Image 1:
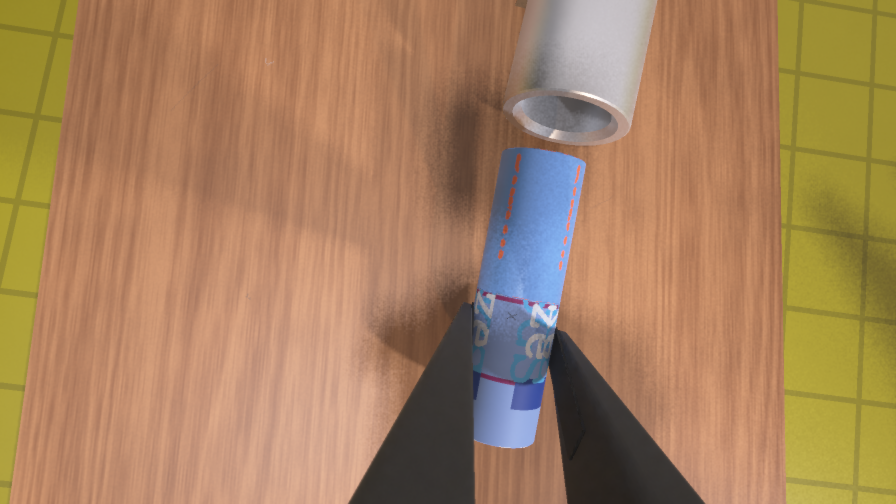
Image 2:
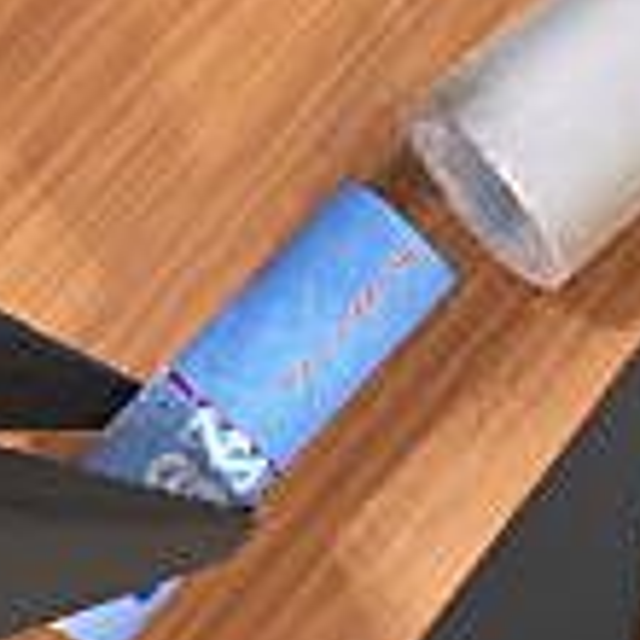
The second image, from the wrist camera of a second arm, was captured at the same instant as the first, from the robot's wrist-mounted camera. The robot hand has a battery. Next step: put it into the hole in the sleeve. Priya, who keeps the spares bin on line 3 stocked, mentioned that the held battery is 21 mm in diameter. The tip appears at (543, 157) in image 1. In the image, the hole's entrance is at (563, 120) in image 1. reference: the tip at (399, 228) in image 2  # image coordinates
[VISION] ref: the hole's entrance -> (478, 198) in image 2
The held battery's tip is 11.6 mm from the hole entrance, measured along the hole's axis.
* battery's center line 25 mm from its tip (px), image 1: (525, 255)
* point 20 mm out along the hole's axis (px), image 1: (547, 194)
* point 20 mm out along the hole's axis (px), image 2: (371, 290)
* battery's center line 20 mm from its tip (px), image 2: (299, 335)
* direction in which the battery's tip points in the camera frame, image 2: [0.65, -0.71, 0.26]
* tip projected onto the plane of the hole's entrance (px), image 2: (461, 176)
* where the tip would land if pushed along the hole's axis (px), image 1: (553, 114)
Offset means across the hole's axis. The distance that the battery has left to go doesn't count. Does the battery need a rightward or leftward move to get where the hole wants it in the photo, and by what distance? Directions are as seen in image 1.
Rightward, 2.9 mm
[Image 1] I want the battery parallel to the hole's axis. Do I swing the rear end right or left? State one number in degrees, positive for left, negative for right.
+2
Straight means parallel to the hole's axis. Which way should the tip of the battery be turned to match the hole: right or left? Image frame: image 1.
Right
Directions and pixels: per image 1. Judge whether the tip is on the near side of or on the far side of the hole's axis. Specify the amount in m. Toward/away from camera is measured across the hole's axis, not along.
0.0026 m to the near side
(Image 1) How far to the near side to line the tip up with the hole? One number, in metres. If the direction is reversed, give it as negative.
-0.0026
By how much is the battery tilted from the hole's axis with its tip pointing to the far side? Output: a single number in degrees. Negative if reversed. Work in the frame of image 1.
-8
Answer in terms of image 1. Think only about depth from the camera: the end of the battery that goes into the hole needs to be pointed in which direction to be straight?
Away from the camera
